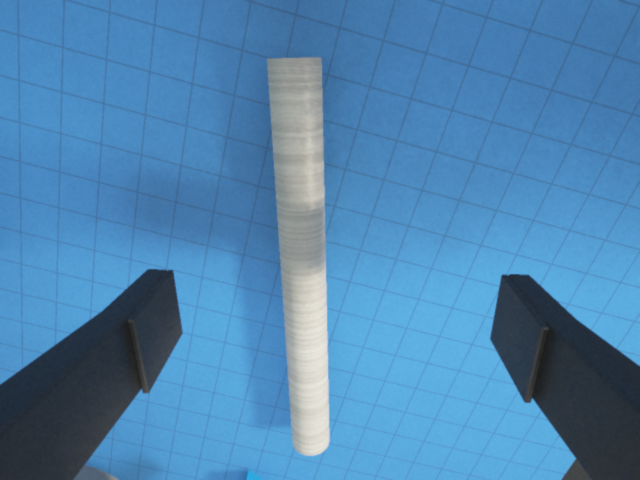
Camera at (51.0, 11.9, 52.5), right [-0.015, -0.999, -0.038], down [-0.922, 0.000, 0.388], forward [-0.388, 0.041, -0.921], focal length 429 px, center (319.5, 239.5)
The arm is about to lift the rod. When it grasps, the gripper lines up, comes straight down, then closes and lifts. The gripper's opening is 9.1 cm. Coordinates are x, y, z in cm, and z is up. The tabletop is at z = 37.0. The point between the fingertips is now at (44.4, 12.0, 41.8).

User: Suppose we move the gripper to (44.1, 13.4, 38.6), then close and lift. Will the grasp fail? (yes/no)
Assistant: yes
